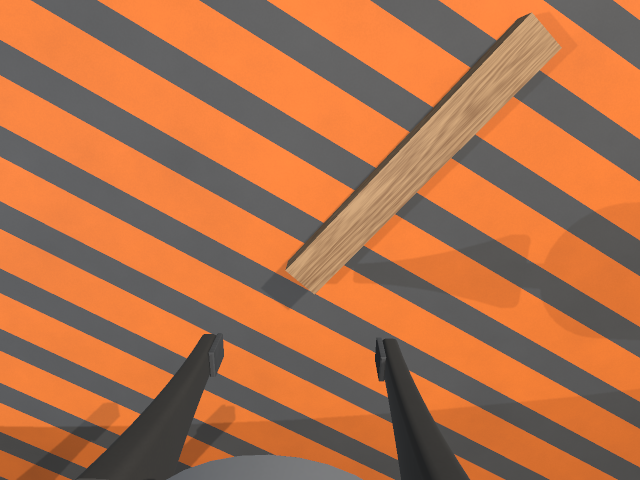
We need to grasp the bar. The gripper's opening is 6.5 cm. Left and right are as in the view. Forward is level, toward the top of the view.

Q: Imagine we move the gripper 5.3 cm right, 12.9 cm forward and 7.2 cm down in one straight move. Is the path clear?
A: No

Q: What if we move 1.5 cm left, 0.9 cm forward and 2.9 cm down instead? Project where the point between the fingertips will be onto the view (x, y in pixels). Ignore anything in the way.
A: [272, 296]

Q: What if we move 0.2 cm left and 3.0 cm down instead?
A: [299, 311]

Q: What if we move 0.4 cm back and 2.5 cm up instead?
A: [295, 395]

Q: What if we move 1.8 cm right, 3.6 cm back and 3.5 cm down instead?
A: [338, 366]

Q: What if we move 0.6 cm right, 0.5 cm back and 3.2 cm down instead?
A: [315, 319]

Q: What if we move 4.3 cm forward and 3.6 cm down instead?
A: [303, 225]

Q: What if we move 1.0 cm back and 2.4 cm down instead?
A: [303, 336]

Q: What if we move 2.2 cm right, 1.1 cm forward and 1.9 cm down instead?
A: [348, 303]
